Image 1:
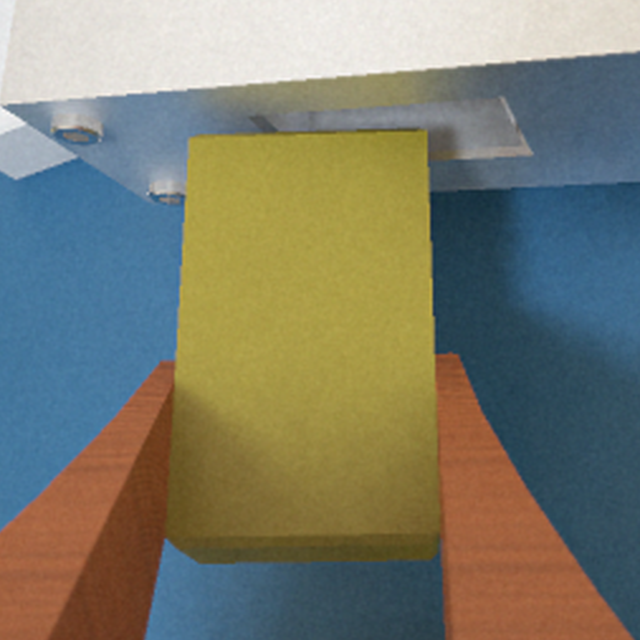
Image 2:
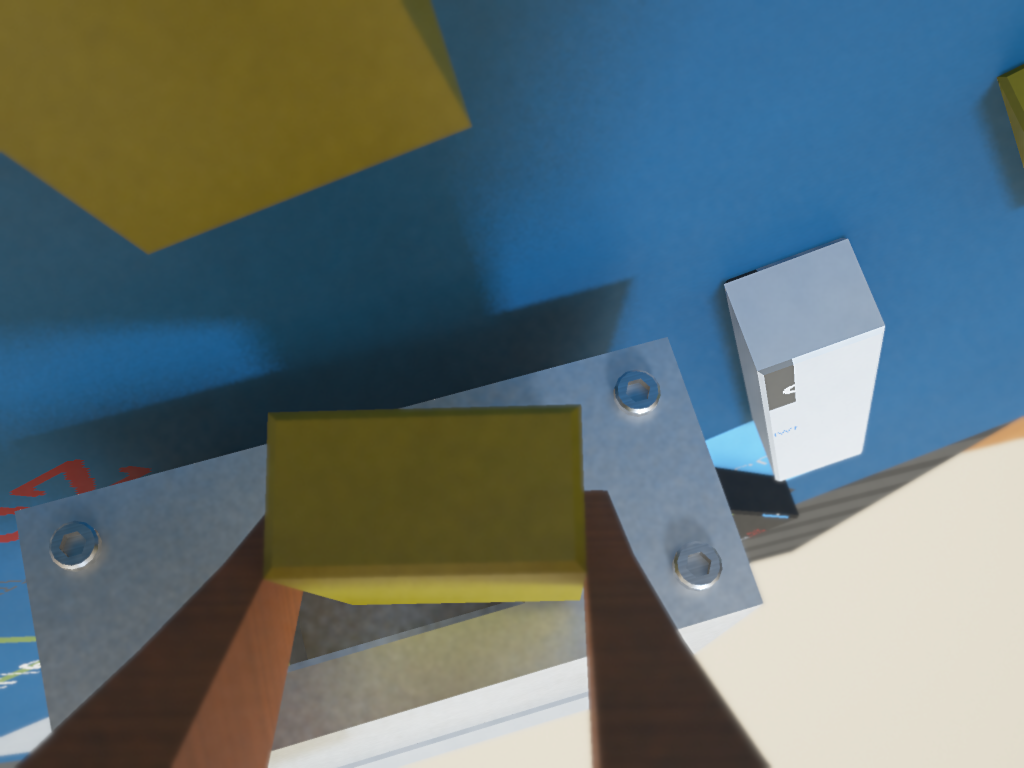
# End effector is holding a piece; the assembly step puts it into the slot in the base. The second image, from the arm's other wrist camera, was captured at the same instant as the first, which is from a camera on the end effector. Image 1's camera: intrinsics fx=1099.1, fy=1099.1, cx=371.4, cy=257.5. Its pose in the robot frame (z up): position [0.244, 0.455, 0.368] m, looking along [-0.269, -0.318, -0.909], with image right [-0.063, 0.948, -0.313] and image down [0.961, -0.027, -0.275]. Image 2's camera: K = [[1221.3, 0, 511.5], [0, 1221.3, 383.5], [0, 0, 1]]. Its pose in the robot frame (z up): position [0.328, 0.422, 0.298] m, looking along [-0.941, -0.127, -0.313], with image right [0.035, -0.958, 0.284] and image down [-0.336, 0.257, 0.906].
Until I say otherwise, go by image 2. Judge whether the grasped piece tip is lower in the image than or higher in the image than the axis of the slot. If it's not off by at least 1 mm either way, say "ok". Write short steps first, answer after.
Tip at [466, 543], slot at [387, 569]
Gap along the axis ≈ 1.6 mm
Pushed straight in, it lands at [466, 546]
Its miss has a component of 24.0 px toward the top of the picture
Scale that way ≈ 9.61 px/mm
Offset = 24.0 / 9.61 = 2.5 mm
Answer: Higher
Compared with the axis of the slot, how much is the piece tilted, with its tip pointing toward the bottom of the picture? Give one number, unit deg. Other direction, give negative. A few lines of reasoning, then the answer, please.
Tip at [466, 543]
30 mm back along its center line: [436, 505]
If it were straight, that would be at [466, 462]
The difference has a component of 42.8 px toward the bottom of the picture
At about 12.32 px/mm, that's 42.8 / 12.32 = 3.5 mm
Its rear end leans asin(3.5 / 30) = 7° that way, so its tip points toward the top of the picture
Answer: -7
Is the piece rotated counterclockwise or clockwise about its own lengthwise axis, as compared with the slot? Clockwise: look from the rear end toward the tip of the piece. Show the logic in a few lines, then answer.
Across its tip, its midline runs from [362, 545] to [570, 540]
Matched to the slot, that would run from [366, 573] to [565, 513]
So it's rolled about 16° clockwise
Answer: Clockwise
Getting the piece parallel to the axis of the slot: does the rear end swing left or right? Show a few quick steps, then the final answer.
Tip at [466, 543]
30 mm back along its center line: [436, 505]
If it were straight, that would be at [466, 462]
The difference has a component of 29.3 px left
At about 12.72 px/mm, that's 29.3 / 12.72 = 2.3 mm
Its rear end leans asin(2.3 / 30) = 4° that way, so its tip points right
Answer: Right
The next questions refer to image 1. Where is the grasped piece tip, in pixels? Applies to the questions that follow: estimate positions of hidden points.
[313, 156]
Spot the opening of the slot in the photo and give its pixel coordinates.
[393, 136]
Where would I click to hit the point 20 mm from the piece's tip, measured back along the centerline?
[311, 345]
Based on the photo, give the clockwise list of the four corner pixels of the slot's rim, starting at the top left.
[257, 118], [497, 101], [523, 152], [306, 165]
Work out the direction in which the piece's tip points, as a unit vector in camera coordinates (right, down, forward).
[-0.01, -0.92, 0.38]
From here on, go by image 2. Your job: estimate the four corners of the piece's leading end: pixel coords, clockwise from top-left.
[363, 494], [569, 489], [571, 593], [362, 597]
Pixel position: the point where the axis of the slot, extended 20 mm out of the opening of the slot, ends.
[373, 525]
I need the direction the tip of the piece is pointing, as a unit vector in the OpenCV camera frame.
[0.04, 0.22, 0.97]
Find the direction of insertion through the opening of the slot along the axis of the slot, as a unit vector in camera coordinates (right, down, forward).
[-0.03, 0.34, 0.94]
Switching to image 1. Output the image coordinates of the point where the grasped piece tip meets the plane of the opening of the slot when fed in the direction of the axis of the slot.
[314, 141]
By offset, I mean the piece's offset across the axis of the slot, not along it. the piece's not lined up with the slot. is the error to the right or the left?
to the left
